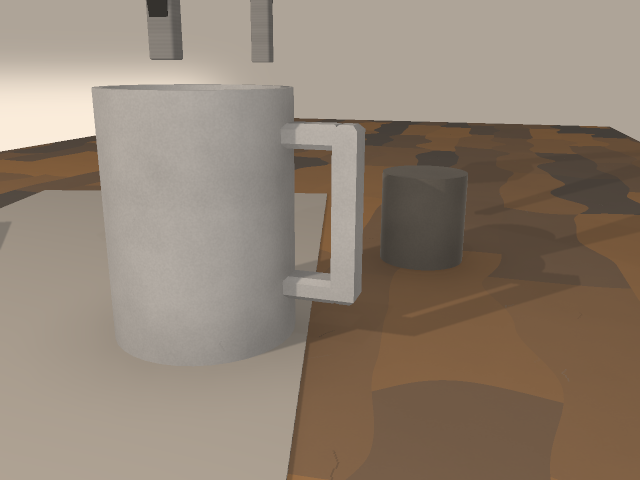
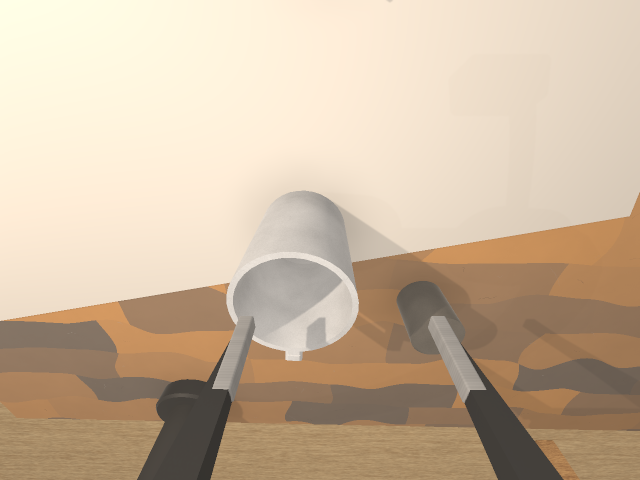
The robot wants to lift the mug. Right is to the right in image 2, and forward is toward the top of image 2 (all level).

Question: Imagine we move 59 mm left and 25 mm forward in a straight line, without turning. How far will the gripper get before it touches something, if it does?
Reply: All the way
